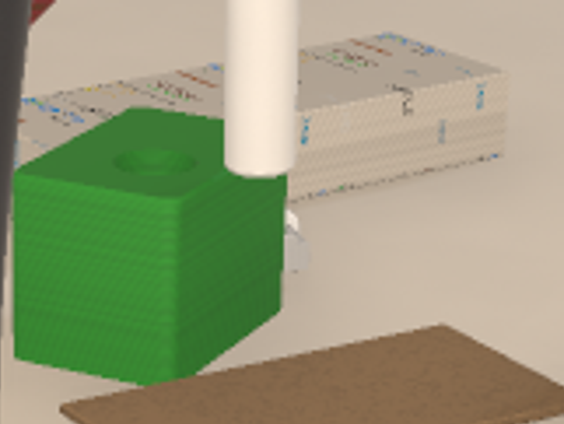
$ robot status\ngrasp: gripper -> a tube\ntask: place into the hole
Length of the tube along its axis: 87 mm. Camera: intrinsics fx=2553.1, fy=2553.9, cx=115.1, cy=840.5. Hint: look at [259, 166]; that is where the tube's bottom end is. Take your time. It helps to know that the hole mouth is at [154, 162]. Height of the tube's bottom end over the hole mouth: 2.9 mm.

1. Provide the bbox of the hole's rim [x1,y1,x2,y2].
[111, 149, 197, 175]
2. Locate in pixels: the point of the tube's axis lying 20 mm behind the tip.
[260, 74]
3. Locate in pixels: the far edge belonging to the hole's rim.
[155, 149]
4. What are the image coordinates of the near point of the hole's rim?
[153, 175]
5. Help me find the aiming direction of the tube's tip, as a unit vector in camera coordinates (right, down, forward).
[0.01, 0.82, 0.57]
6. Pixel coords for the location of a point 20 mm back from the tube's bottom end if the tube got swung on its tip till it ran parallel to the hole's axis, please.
[263, 73]
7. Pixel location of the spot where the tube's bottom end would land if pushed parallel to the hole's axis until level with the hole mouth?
[258, 179]
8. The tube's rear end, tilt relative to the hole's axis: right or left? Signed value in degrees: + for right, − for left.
-1
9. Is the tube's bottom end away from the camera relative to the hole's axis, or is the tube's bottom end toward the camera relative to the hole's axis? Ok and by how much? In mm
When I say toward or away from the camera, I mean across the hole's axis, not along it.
Hard to tell from this view: somewhere between 13.0 mm toward and 2.0 mm toward. I'd look again from closer, or from another side.
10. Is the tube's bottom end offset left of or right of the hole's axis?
right
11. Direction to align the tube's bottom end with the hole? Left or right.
left
